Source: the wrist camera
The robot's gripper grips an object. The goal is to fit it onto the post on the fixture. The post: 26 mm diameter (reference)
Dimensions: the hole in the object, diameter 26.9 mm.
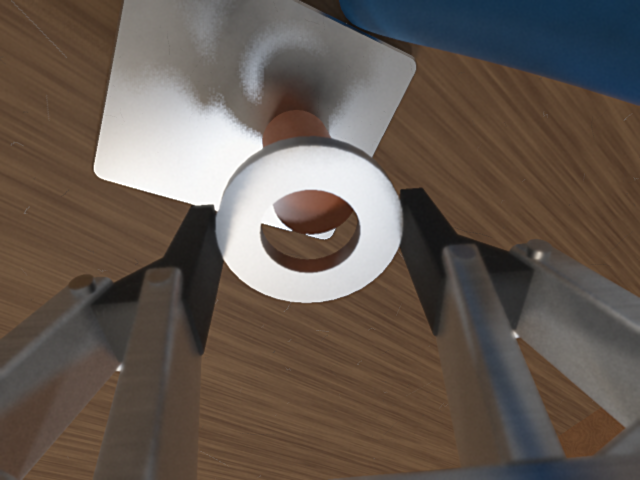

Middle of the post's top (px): [315, 197]
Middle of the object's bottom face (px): [309, 220]
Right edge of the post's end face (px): [357, 183]
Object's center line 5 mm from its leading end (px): [310, 230]
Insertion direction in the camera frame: [-0.18, -0.54, 0.83]
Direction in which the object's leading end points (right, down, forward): [-0.06, -0.56, 0.82]

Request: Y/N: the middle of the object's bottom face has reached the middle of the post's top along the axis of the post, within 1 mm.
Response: No
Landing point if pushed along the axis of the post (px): [304, 203]

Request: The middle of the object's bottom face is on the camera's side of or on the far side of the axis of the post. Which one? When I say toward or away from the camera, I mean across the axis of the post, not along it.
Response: Far side

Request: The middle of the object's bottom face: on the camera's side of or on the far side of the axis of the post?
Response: Far side

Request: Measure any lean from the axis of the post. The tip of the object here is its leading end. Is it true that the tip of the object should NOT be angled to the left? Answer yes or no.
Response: no

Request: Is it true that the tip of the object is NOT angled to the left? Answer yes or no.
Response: yes
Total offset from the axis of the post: 3.9 mm
